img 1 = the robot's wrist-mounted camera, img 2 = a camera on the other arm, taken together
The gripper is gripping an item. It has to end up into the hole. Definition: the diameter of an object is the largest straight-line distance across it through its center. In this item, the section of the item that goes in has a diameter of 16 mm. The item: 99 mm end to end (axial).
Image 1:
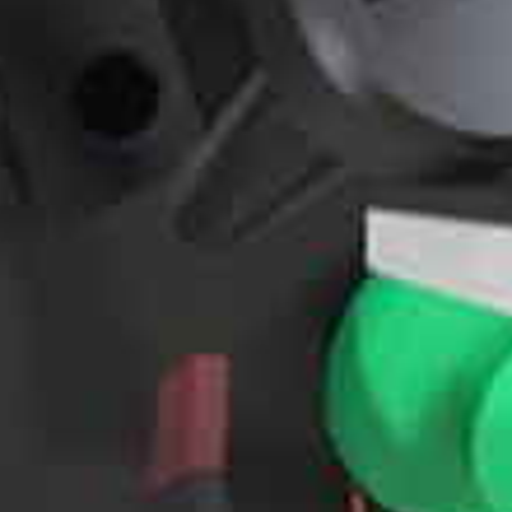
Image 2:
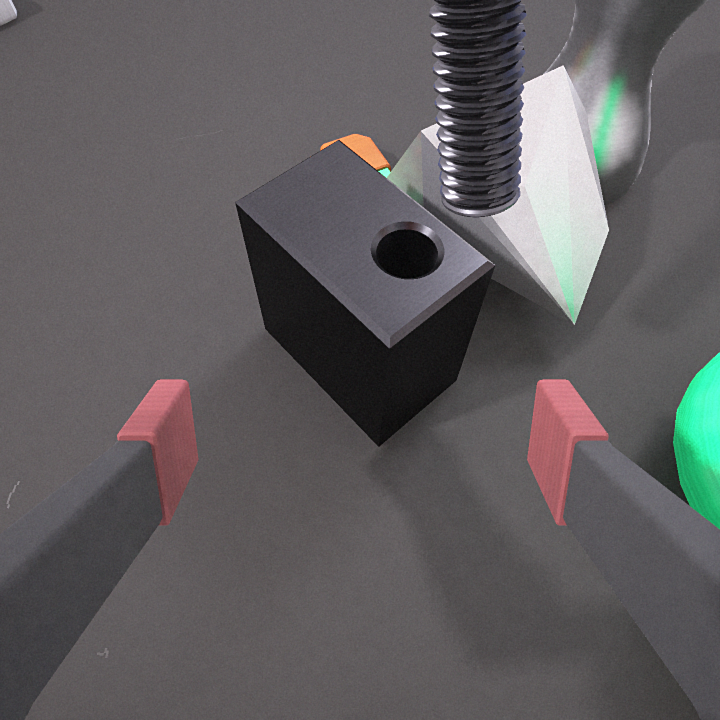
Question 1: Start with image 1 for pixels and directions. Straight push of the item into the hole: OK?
Not yet. Swing the item's tail end 4 deg right and 20 deg down in the image, pivoting on its tip. Shift the item 0.0073 m left and 0.0157 m up in the image. Then guide it straight in.

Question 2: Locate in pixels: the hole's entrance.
(120, 99)

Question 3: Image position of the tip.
(207, 206)

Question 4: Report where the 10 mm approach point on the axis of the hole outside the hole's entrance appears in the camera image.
(132, 102)

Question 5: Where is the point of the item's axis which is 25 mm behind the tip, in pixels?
(244, 173)

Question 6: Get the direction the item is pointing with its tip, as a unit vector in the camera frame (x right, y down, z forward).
[-0.23, 0.29, 0.93]

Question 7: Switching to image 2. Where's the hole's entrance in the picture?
(407, 249)

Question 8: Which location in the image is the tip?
(479, 198)

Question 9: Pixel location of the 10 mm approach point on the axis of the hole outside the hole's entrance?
(410, 223)

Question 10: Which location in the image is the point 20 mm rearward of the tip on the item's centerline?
(478, 97)

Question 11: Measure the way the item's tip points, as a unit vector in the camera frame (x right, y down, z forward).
[0.15, 0.72, 0.68]

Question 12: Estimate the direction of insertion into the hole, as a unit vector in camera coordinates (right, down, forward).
[-0.02, 0.48, 0.88]

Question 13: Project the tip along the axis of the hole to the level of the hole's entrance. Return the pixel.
(455, 290)

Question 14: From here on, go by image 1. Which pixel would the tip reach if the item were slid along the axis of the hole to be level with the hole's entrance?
(158, 180)
